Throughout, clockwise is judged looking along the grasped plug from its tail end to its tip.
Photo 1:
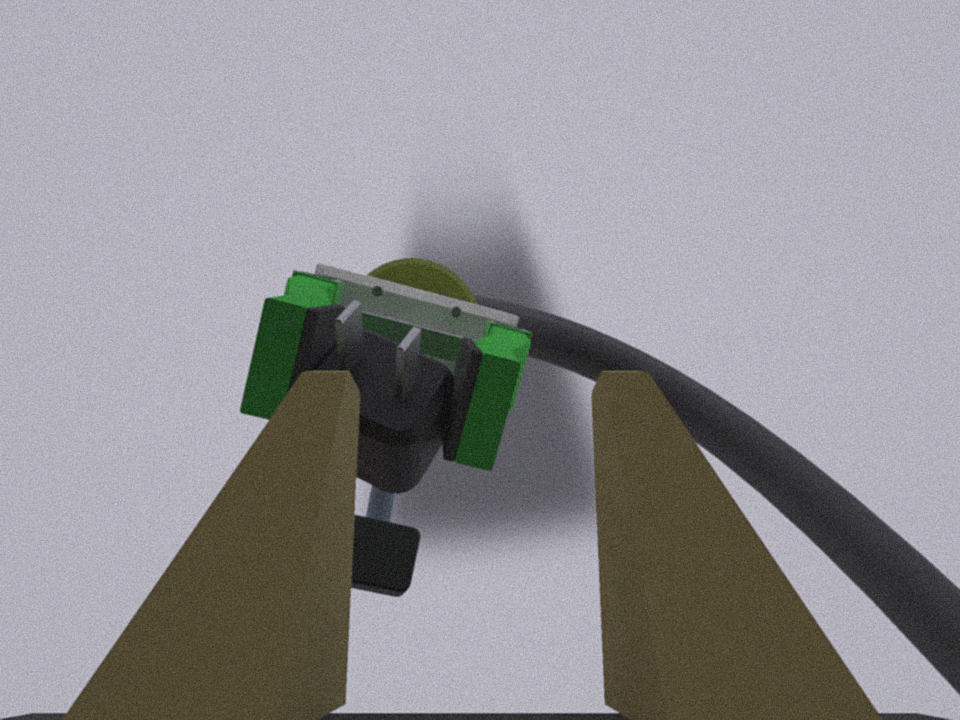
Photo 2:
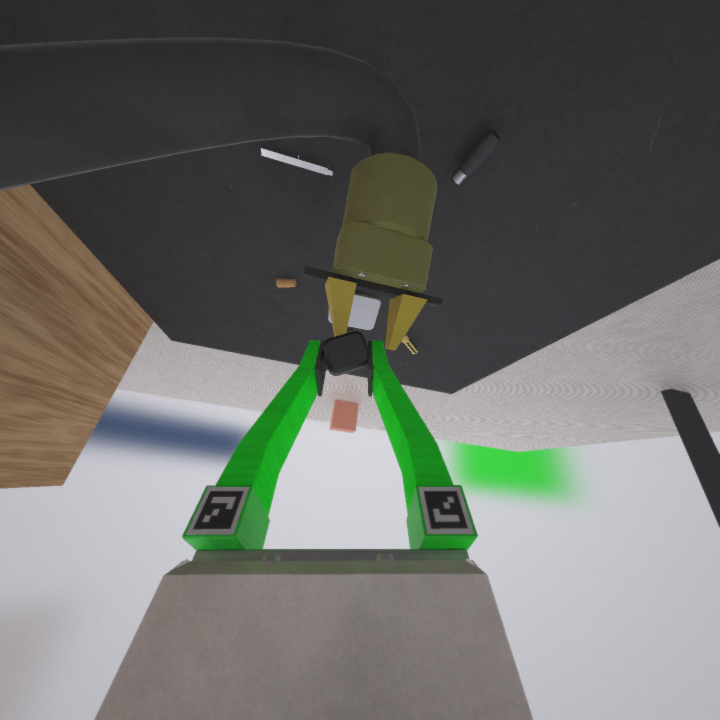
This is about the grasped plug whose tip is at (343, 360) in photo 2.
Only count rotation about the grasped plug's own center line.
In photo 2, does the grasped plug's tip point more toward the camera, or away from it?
Away
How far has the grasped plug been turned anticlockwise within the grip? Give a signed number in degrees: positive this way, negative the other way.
18
